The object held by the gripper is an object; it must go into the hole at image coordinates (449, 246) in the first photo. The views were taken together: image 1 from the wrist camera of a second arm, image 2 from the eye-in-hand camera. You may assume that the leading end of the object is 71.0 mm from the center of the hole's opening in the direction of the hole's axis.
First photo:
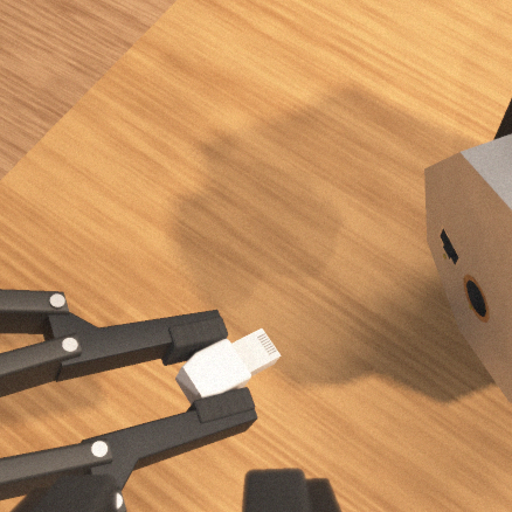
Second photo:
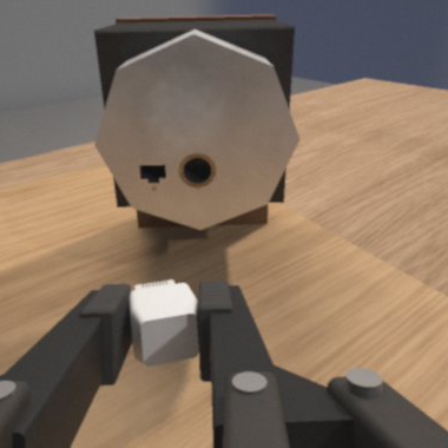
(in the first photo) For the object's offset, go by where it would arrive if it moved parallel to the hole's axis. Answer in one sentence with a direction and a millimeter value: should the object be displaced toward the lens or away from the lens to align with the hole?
It should be displaced 6.0 mm toward the lens.

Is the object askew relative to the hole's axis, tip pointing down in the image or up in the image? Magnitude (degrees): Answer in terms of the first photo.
Up, 6°

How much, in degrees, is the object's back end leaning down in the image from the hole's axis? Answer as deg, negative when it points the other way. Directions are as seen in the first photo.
6

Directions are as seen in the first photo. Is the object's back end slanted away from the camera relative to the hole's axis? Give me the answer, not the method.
No

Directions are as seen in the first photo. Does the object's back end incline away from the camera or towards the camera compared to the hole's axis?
Towards
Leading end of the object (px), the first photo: (268, 345)
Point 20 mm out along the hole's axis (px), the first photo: (397, 265)
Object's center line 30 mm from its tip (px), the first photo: (197, 383)
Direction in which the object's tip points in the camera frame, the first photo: [0.75, -0.32, 0.57]
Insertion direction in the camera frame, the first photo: [0.93, -0.33, 0.14]
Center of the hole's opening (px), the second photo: (152, 172)
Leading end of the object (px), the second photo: (154, 293)
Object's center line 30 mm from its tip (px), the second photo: (168, 332)
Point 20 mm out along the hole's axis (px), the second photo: (147, 191)
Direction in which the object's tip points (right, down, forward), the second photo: [-0.24, 0.02, 0.97]
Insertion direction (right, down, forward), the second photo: [-0.03, -0.39, 0.92]
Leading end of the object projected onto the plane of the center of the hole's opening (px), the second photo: (171, 188)
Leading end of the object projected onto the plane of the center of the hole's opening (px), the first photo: (454, 276)
